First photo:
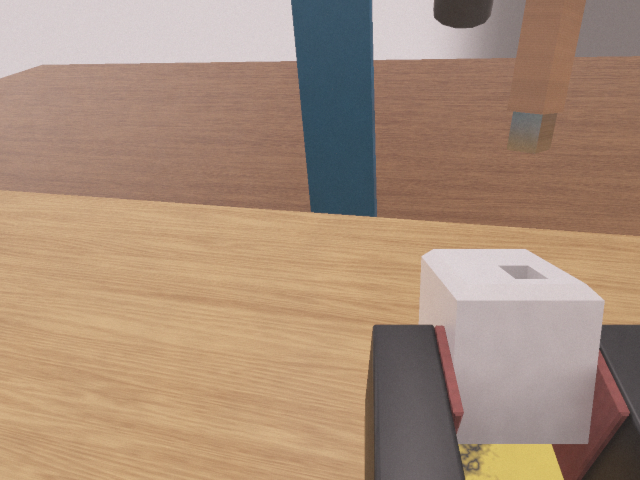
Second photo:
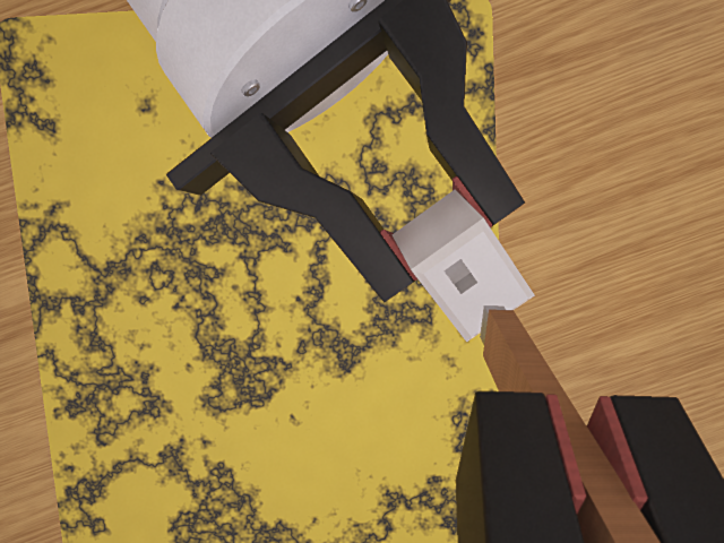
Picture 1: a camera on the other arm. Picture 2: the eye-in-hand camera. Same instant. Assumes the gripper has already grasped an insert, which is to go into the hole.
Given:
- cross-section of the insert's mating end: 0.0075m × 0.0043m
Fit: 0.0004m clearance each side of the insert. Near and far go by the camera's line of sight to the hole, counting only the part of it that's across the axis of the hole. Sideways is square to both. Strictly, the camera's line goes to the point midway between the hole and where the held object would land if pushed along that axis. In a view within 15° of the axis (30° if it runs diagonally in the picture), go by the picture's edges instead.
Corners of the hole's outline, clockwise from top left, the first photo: (497, 265), (527, 265), (549, 279), (515, 279)
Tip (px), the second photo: (491, 320)
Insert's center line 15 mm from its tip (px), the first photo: (548, 46)
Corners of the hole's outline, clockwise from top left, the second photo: (443, 270), (460, 258), (478, 282), (461, 294)
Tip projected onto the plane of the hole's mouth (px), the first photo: (519, 269)
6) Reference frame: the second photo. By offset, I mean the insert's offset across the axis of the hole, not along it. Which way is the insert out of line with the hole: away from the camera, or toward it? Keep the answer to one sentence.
It is out of line away from the camera.
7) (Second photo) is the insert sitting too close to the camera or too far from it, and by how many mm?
too far from the camera, 1.7 mm
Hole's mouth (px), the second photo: (461, 276)
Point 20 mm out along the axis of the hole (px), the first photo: (532, 143)
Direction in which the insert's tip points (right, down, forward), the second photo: [-0.03, -0.37, 0.93]
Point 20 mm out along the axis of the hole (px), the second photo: (489, 317)
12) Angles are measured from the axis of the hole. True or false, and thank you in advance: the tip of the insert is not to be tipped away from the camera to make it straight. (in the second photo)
True
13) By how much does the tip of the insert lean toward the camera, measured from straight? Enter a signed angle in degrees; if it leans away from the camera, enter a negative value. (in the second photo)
-7°
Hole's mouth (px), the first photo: (522, 271)
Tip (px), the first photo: (528, 149)
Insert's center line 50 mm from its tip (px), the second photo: (576, 482)
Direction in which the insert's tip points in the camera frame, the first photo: [-0.06, 0.94, 0.32]
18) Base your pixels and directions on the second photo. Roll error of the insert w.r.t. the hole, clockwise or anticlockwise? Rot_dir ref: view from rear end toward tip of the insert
Clockwise
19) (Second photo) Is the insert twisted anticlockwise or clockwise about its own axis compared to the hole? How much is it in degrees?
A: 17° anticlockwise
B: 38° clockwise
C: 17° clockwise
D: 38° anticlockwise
B
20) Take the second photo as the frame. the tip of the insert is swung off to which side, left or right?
right
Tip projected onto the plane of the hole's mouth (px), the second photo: (463, 282)
